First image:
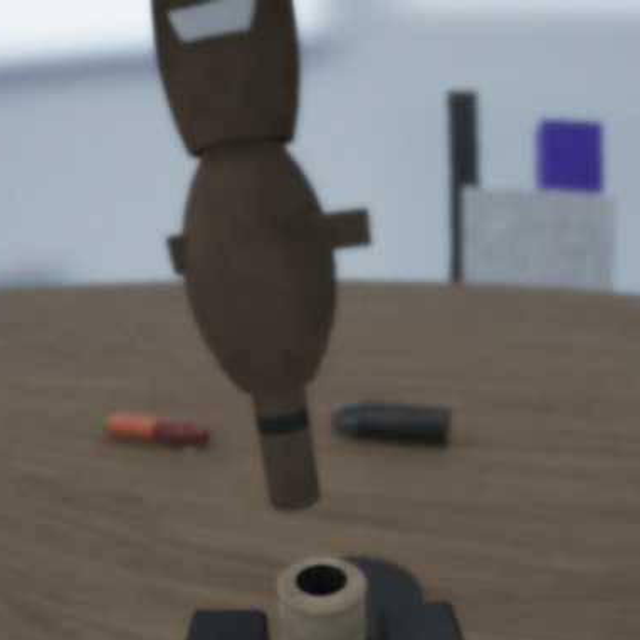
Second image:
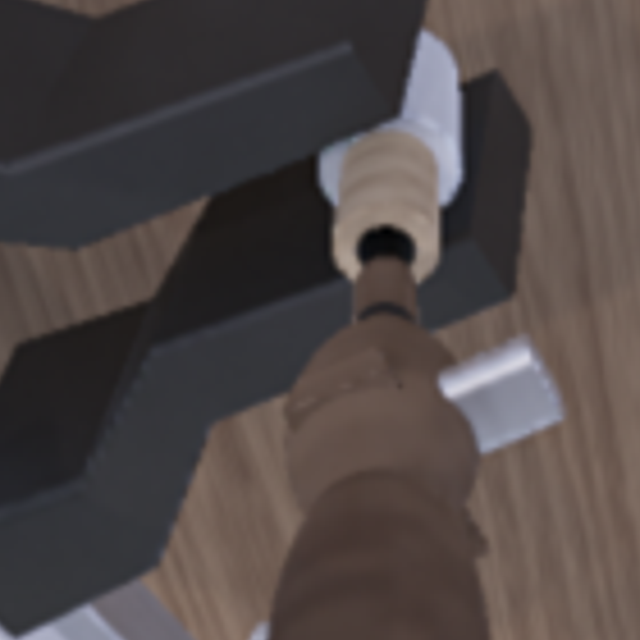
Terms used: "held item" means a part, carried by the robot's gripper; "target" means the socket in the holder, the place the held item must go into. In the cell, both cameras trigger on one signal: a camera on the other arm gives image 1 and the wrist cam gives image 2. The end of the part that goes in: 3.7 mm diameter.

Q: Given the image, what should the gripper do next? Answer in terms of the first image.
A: Swing the part's tail end 5° right and 4° to the near side, pivoting on its leading end. Move the part 1.6 mm right and 1.2 mm to the near side. Then slide it straight in.
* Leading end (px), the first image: (295, 500)
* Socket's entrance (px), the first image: (321, 579)
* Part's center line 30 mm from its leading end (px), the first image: (231, 74)
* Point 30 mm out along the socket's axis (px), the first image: (304, 161)
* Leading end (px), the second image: (385, 283)
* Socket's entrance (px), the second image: (386, 250)
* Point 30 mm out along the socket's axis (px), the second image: (368, 583)
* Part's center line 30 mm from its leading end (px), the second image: (379, 597)
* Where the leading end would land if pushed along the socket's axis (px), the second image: (388, 224)
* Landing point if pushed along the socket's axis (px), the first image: (299, 571)
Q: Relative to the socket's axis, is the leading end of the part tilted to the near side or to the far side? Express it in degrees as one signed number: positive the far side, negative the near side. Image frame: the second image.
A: 7
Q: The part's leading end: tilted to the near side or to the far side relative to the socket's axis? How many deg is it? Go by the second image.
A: Far side, 7°
